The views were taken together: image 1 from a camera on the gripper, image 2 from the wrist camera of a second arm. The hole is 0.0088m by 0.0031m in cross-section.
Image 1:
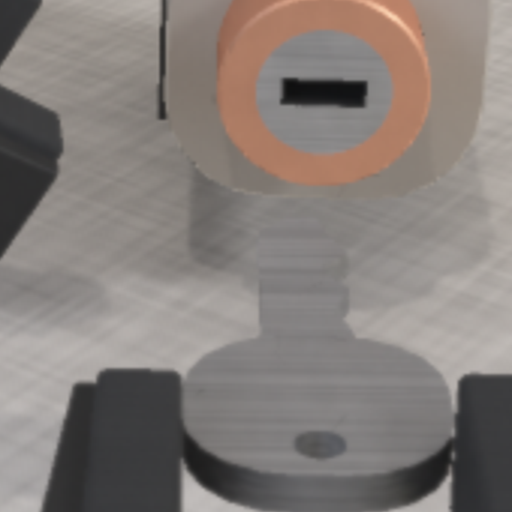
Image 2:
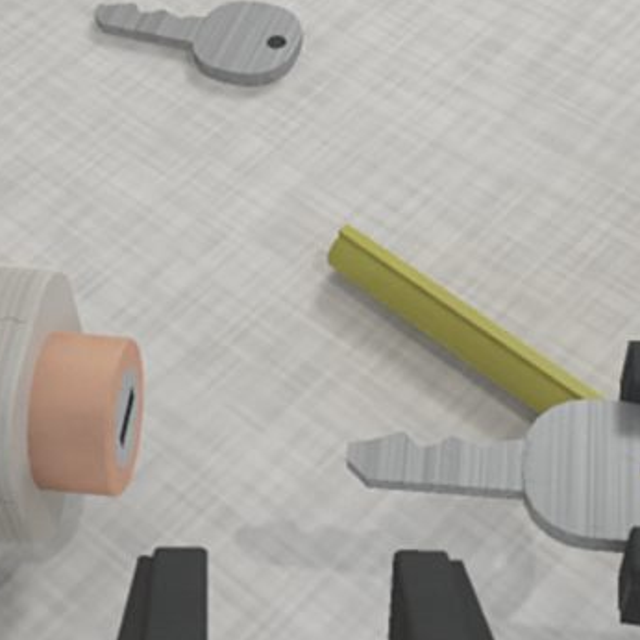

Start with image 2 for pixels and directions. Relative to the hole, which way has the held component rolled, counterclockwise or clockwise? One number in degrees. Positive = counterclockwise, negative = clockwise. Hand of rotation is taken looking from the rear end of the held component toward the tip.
1
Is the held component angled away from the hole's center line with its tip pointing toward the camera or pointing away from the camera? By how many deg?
1 degree away
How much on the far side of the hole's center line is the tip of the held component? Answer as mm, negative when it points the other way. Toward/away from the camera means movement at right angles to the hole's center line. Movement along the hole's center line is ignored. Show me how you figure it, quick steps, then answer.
Image 2: tip at (347, 455), hole at (126, 417)
Image 1: tip at (303, 229), hole at (324, 92)
Let g be the gap along the axis, d the offset away from image 2's camera, and s the offset downward in image 2
s ≈ 2.5 mm
In image 2 it looks 29.7 mm out along the axis: 0.98 g + 0.21 d = 29.7
In image 1 it looks 12.2 mm out along the axis: 0.41 g + 0.82 d + 0.39 s = 12.2
Solving: g = 30.7 mm, d = -1.6 mm
=> -1.6
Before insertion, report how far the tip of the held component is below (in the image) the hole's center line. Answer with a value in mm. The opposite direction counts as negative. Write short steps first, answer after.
Tip at (347, 455), hole at (126, 417)
Gap along the axis ≈ 30.8 mm
Pushed straight in, it lands at (122, 435)
Its miss has a component of 18.1 px down in the image
Scale that way ≈ 7.27 px/mm
Offset = 18.1 / 7.27 = 2.5 mm
=> 2.5
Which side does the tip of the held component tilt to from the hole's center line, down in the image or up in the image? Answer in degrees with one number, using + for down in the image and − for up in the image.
1
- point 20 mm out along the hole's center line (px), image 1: (331, 179)
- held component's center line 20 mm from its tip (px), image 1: (310, 336)
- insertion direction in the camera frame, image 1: [0.02, -0.44, 0.90]
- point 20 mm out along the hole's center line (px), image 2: (270, 429)
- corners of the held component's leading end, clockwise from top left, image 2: (348, 442), (348, 452), (346, 467), (346, 458)
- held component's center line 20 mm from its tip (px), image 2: (500, 466)
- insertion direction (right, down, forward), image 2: [-0.98, -0.08, 0.16]
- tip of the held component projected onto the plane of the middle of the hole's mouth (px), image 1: (294, 90)
